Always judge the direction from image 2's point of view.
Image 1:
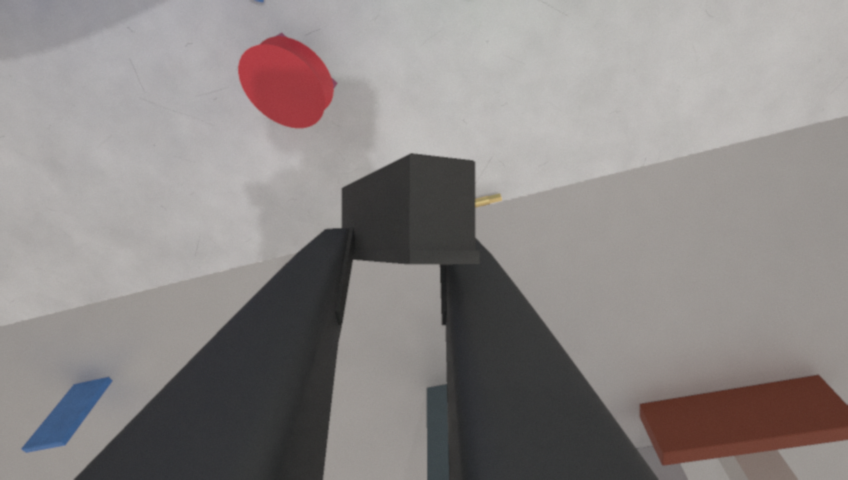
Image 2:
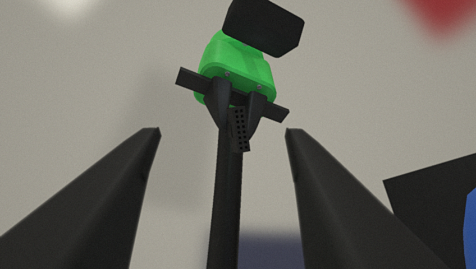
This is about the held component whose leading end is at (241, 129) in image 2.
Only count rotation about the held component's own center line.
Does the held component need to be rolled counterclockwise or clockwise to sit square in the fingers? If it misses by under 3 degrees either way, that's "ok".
clockwise

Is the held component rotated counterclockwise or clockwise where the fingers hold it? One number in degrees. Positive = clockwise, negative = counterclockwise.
-26
